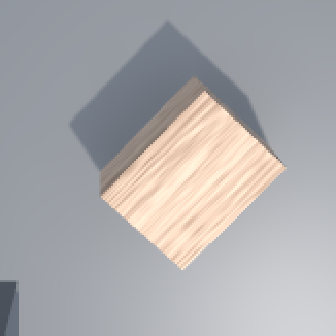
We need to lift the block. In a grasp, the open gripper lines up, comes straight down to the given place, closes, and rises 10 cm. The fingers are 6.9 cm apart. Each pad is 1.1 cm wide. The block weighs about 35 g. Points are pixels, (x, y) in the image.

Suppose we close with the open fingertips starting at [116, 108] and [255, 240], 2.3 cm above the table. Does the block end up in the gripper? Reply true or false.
true
